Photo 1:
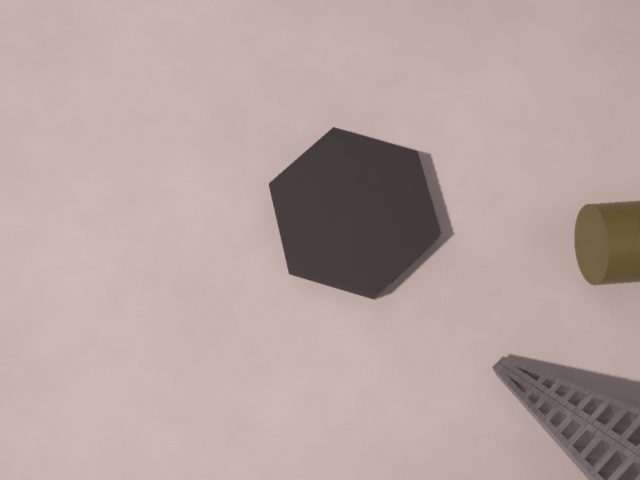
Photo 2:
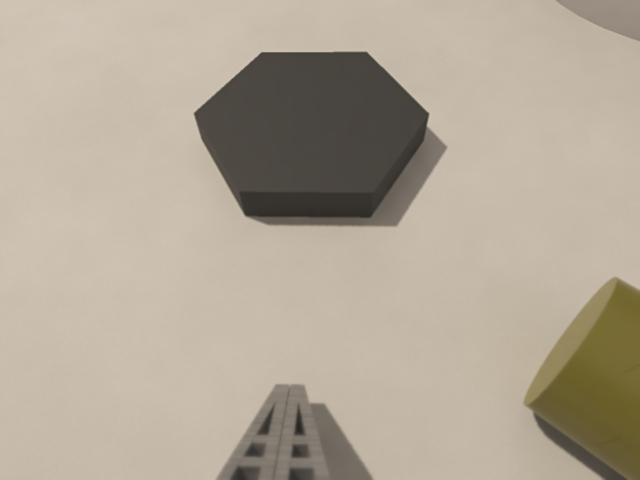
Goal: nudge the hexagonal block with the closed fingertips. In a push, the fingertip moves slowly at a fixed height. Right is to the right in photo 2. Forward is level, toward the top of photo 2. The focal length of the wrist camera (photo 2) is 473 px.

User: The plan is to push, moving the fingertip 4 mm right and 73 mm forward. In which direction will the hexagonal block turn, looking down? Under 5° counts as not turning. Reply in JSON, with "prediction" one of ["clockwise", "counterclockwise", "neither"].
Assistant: {"prediction": "neither"}
